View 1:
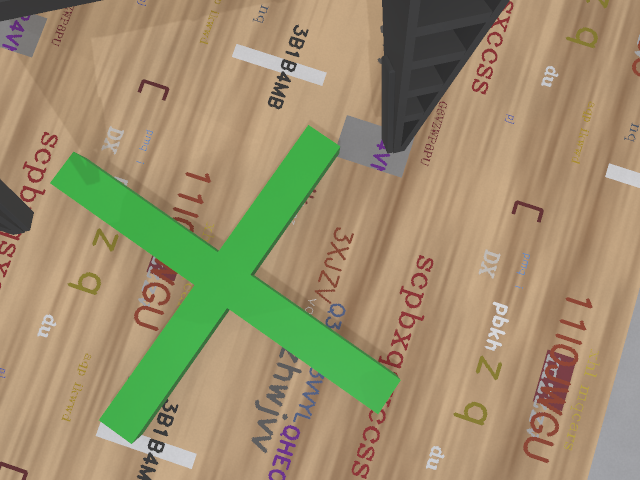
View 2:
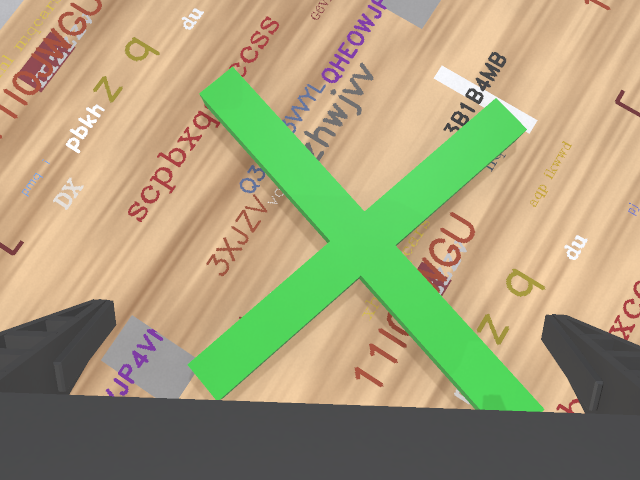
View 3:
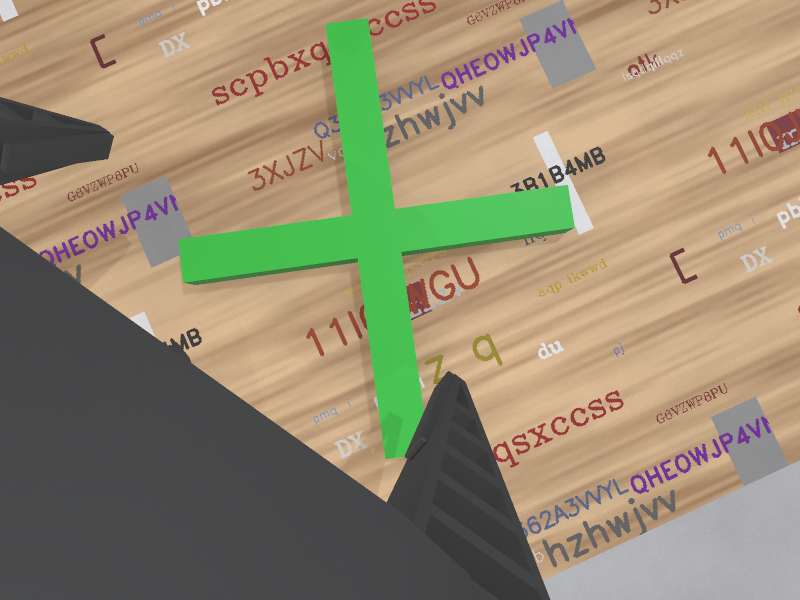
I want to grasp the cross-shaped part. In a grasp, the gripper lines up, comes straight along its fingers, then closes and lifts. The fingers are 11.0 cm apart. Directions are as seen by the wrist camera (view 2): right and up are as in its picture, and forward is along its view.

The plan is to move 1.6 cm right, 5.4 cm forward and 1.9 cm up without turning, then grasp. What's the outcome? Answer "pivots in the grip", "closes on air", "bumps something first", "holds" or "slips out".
holds

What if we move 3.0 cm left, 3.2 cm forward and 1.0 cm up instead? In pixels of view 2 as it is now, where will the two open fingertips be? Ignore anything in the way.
(59, 266) and (407, 277)

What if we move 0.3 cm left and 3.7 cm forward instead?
(149, 297) and (487, 308)
